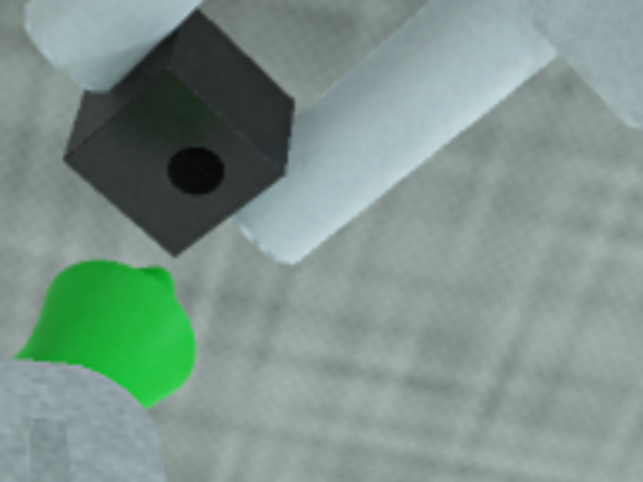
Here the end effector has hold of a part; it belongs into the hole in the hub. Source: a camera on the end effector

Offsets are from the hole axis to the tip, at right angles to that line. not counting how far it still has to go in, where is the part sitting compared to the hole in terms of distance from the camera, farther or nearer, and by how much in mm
farther, 5.2 mm

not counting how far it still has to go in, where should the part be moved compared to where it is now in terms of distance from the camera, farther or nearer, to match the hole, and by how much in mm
nearer, 5.2 mm

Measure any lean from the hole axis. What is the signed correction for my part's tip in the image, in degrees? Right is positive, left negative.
-17°

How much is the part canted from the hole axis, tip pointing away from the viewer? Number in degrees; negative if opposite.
1

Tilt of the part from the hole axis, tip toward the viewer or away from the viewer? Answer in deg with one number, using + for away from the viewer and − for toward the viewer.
1

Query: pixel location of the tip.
[158, 280]

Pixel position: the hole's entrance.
[195, 171]

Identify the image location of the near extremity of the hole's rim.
[200, 147]

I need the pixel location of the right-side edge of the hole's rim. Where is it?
[224, 176]

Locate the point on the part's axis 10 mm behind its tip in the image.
[120, 329]

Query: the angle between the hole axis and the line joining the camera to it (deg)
34°

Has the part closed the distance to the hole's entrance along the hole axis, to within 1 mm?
no

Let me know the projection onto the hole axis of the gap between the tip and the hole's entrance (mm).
14.2 mm

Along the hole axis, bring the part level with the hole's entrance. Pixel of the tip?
[174, 206]

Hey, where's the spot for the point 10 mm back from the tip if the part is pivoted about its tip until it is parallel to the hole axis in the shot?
[146, 337]
